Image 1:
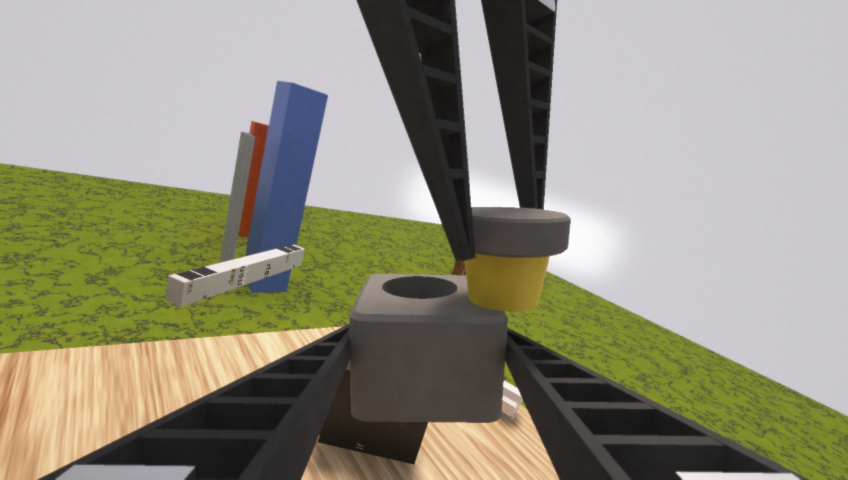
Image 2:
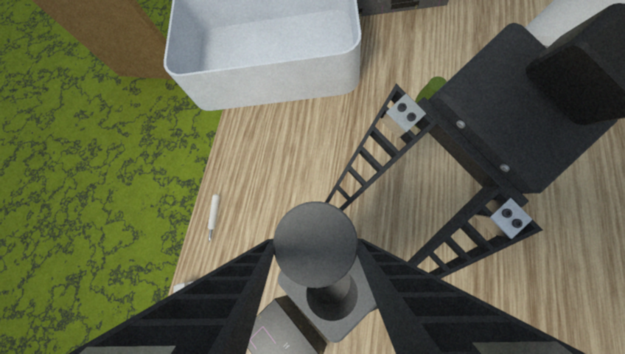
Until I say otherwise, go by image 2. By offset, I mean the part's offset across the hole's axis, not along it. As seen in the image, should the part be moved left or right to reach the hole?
Right
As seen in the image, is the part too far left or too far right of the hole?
Too far left
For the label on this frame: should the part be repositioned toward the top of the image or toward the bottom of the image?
Bottom
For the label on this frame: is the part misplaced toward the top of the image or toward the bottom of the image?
Top
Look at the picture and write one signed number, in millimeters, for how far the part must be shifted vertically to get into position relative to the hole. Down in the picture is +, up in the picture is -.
+31.2 mm
